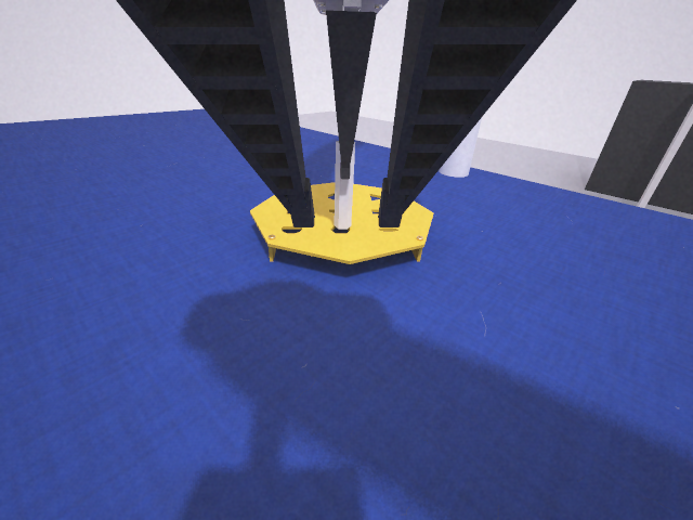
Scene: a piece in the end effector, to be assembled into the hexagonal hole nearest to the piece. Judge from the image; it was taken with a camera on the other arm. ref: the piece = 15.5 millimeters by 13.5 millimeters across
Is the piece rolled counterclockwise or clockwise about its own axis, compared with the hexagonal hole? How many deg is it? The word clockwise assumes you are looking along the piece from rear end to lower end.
Can't tell exactly from this view: somewhere between 18° clockwise and 12° counterclockwise. I'd look again from closer, or from another side.
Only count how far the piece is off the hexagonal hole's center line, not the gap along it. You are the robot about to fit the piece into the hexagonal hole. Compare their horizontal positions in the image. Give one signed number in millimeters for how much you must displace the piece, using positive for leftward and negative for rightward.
+1.7 mm
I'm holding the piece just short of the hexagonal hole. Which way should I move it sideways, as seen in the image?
Left.
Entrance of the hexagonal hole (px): (340, 229)
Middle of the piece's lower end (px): (342, 225)
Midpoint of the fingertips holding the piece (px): (345, 173)
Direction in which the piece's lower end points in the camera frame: [-0.04, 0.85, 0.53]
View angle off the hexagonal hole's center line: 63°
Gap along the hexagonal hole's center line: 2.2 mm
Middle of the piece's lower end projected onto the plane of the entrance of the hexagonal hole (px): (342, 227)
